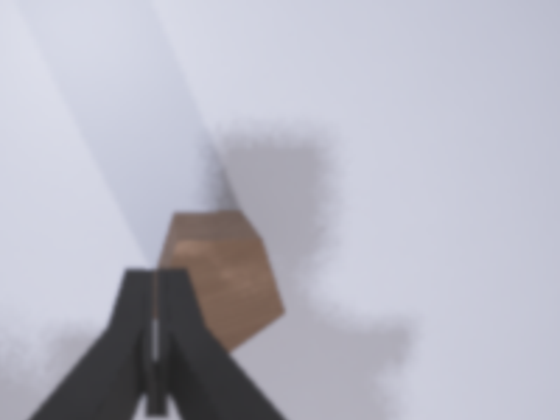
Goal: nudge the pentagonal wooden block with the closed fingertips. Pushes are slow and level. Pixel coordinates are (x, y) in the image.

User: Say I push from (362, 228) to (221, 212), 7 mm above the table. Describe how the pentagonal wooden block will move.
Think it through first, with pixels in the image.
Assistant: In the image, it goes mostly left.
The center of mass is at (213, 274). Projected to the push's height, it's at (209, 261).
The push's line passes above the center of mass.
Pushing left, above the center of mass, turns it counterclockwise.
Answer: It slides, and turns counterclockwise by about 30° (seen from above).
